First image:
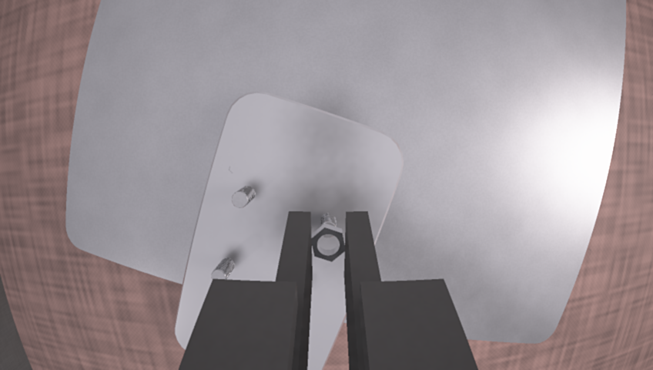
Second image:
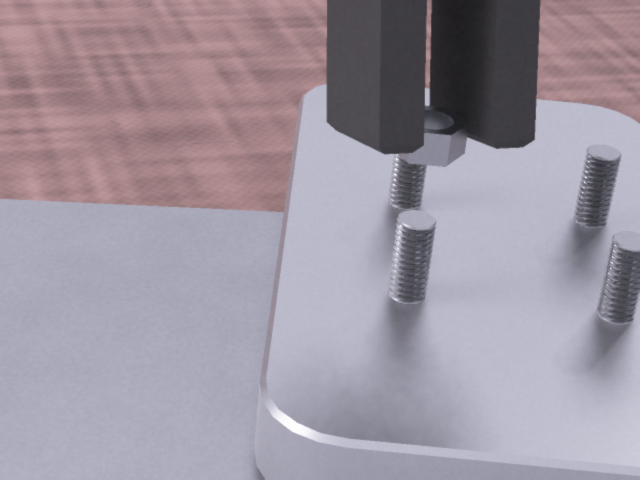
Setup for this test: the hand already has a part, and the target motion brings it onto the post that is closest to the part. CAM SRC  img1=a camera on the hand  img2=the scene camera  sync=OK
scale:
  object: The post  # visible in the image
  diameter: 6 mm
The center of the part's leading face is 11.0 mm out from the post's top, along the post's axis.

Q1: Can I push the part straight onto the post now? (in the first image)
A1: Yes. It's lined up and straight, so guide it straight on.
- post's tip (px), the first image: (328, 230)
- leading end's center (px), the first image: (328, 239)
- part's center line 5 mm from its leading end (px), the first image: (328, 244)
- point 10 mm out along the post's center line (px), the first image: (328, 238)
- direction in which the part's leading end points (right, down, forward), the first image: [0.00, -0.14, 0.99]
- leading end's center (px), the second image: (426, 151)
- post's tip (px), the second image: (417, 218)
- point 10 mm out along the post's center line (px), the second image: (425, 158)
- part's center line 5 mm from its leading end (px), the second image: (430, 120)
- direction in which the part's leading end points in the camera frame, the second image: [-0.09, 0.87, 0.49]
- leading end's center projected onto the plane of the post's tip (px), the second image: (416, 218)
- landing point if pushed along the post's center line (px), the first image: (328, 230)
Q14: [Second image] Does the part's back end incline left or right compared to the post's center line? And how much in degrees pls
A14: left, 0.1 degrees
